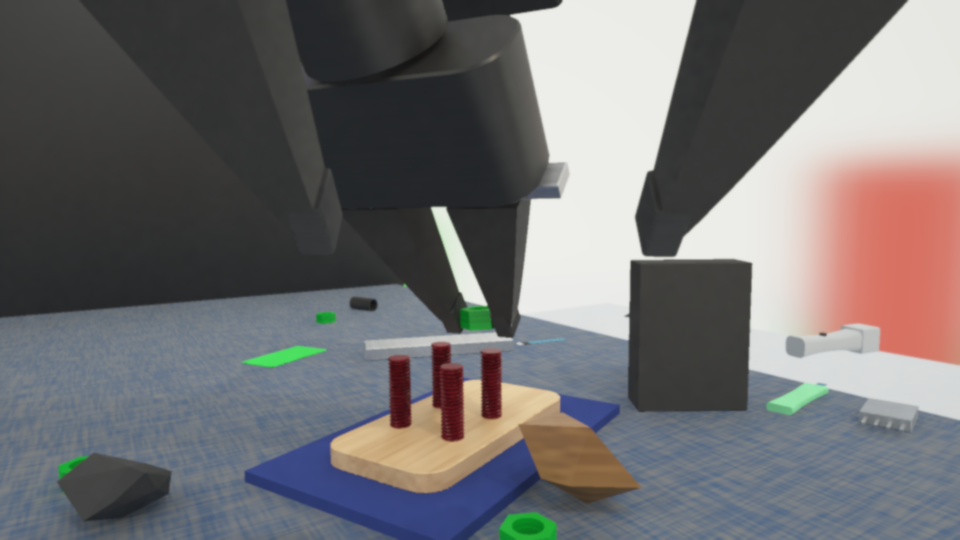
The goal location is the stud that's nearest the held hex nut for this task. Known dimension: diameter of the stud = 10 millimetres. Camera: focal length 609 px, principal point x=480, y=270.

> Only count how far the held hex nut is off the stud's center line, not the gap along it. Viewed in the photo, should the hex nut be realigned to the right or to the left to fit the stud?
Right

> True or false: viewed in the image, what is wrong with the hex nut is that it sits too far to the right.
False

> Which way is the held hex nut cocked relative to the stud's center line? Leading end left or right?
right

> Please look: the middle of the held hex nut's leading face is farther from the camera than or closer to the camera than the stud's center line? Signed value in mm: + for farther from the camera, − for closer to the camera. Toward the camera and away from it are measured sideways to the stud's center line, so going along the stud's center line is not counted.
-5.8

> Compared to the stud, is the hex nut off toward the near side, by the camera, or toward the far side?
Toward the near side, 5.8 mm.

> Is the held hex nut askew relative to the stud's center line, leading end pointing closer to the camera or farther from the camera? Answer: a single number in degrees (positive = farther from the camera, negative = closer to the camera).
-2

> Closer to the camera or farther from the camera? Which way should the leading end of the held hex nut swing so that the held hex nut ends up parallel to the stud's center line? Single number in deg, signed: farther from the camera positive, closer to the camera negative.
2

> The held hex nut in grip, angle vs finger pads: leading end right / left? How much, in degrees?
4 degrees right
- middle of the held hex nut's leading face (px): x=481, y=327
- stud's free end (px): x=491, y=350
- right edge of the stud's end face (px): x=501, y=350
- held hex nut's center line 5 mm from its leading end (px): x=481, y=315
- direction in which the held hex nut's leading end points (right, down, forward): [0.07, 0.99, 0.08]
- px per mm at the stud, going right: 2.2
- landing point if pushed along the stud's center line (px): x=482, y=353
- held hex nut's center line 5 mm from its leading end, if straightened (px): x=481, y=316
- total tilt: 4 degrees
